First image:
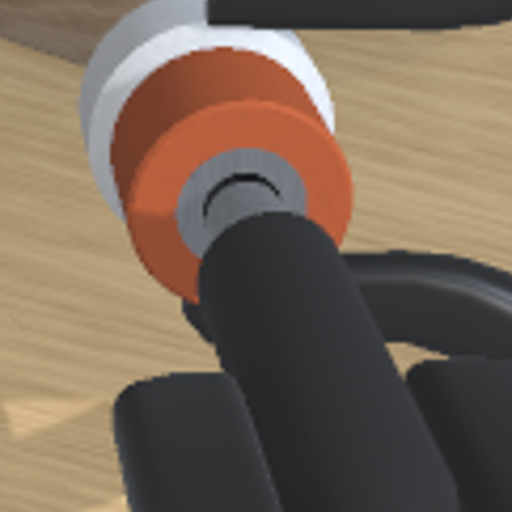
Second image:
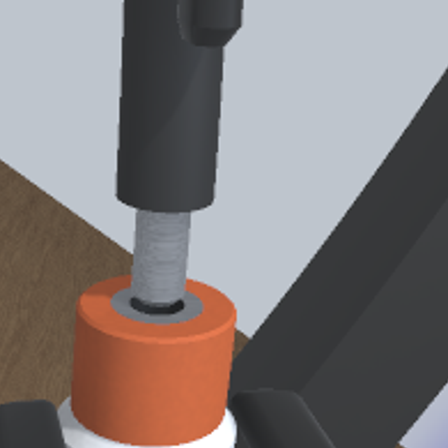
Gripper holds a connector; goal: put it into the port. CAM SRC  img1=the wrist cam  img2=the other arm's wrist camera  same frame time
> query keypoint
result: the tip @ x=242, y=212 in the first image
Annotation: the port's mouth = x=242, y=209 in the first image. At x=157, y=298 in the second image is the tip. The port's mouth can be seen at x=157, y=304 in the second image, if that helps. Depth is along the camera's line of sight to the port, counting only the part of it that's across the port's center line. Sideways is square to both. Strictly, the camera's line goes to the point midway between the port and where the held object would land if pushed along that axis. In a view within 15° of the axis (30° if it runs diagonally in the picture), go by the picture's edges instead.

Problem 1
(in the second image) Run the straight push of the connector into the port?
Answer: Yes. It's lined up and straight, so push it straight in.
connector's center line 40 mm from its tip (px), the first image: x=364, y=508
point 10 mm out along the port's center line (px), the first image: x=266, y=268
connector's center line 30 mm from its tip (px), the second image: x=174, y=3
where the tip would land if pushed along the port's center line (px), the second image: x=156, y=303
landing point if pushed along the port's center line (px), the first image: x=241, y=209
